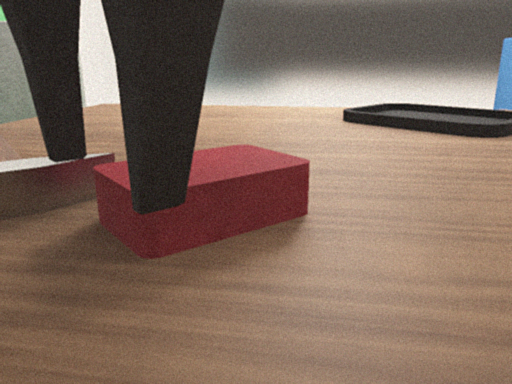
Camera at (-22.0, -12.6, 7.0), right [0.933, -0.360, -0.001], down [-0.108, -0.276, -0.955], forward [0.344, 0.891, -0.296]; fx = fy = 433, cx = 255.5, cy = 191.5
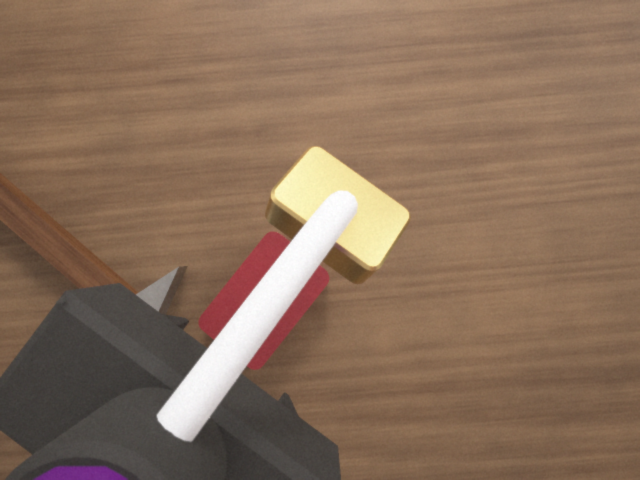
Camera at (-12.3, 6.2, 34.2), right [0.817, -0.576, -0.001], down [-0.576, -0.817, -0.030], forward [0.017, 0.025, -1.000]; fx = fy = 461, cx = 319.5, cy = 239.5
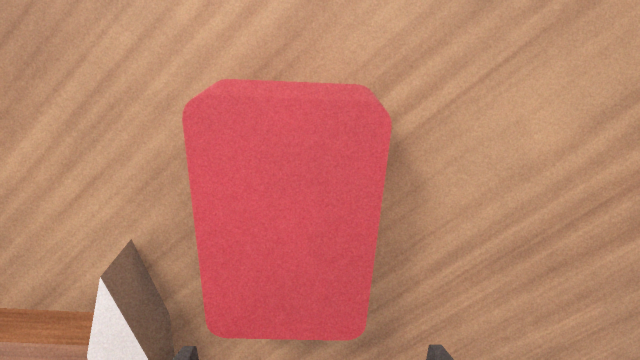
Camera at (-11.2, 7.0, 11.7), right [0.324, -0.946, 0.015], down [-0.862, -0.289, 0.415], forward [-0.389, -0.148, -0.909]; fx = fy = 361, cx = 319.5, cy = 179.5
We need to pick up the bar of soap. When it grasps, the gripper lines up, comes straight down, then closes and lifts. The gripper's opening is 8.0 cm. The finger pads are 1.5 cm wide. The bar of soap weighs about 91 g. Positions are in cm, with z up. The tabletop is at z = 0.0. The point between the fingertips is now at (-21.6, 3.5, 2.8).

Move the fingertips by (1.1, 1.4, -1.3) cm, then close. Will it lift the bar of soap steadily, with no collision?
Yes.

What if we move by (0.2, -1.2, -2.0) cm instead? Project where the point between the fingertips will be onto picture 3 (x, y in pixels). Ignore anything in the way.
(343, 318)
